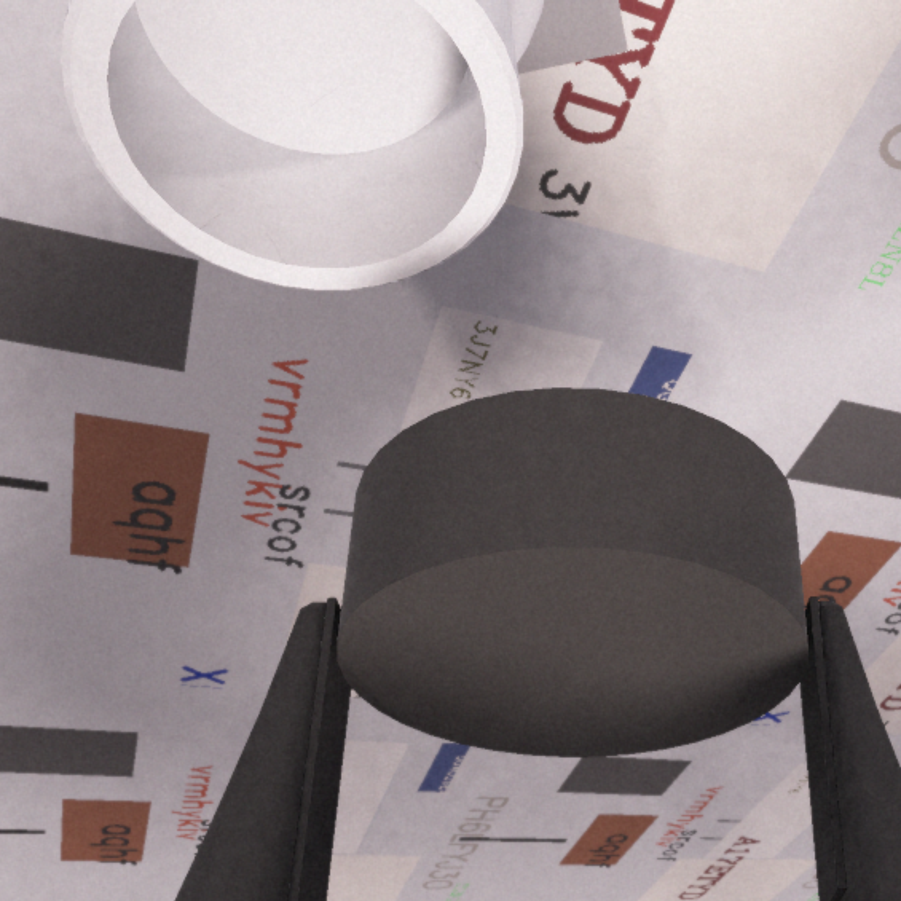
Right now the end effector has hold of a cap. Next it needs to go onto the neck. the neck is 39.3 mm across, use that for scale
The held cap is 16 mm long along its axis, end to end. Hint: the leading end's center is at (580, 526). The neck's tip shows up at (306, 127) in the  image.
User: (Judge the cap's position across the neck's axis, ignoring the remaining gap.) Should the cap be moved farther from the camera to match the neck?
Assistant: No
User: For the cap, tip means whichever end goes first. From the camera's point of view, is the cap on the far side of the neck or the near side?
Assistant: The far side
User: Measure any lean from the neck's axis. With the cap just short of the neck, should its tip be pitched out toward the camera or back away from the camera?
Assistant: Back away from the camera
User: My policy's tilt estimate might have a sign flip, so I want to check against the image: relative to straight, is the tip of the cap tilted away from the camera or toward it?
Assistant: The tip is tilted toward the camera.
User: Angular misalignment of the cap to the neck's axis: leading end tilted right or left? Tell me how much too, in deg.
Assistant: right, 6°
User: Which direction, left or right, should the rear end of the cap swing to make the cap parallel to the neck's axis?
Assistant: right
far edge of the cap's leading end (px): (572, 627)
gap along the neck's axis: 26 mm
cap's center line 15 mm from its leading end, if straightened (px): (596, 650)
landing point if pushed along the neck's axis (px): (555, 343)
